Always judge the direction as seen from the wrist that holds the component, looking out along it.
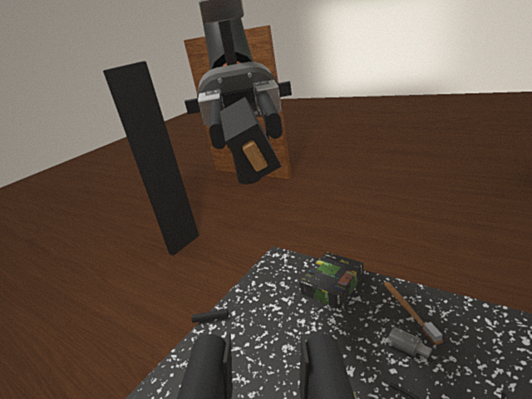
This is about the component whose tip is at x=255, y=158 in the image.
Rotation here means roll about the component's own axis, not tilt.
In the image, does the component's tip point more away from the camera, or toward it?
toward
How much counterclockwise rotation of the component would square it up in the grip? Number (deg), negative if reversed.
19
